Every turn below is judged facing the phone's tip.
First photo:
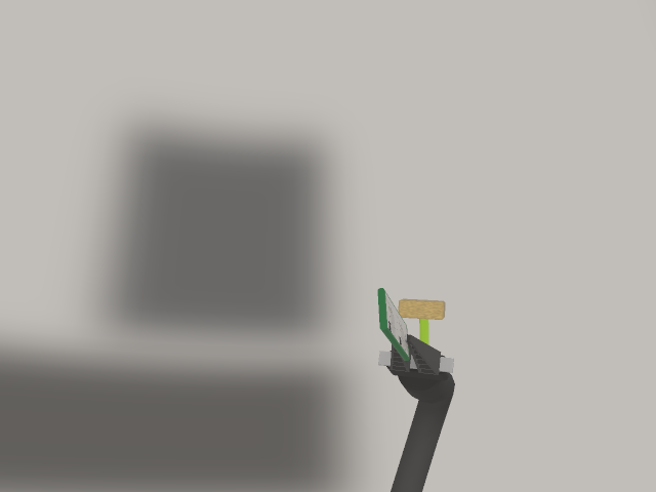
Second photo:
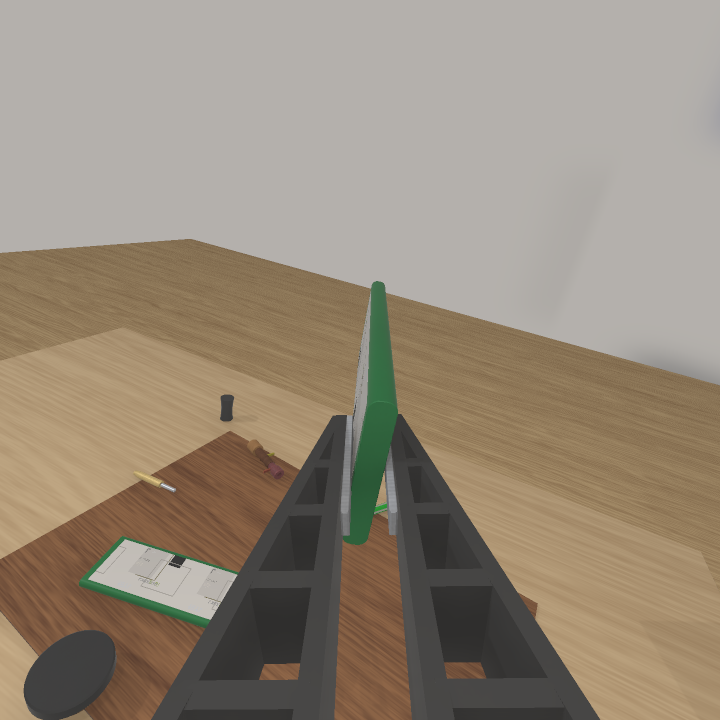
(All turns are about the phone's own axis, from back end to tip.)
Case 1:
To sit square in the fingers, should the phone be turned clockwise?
Yes

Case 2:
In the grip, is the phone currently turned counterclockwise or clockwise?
Counterclockwise
